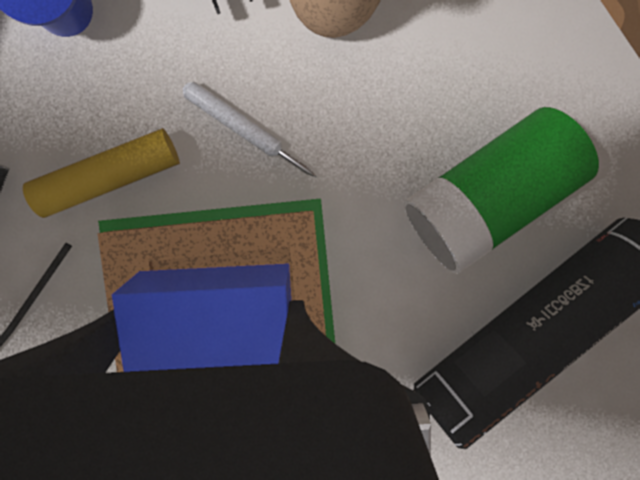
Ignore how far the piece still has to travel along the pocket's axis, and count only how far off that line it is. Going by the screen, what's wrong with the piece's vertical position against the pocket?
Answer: It's low
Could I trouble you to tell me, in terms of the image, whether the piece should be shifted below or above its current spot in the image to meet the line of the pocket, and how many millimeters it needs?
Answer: Above, 0.7 mm
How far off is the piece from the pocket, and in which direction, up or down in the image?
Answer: 0.7 mm down
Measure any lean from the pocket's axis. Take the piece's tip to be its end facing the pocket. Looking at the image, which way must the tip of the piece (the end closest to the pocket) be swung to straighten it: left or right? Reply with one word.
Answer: left
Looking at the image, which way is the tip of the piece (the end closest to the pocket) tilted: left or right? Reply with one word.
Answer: right
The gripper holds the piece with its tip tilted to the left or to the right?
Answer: The tip is tilted to the right.
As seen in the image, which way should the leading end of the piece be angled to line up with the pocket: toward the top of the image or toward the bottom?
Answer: bottom
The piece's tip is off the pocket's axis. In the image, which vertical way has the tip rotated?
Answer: Up
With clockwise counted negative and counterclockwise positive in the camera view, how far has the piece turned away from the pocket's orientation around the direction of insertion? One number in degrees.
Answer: -3°
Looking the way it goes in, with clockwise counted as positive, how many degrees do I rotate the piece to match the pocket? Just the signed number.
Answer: -3
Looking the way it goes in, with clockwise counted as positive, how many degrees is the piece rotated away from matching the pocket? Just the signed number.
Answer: +3
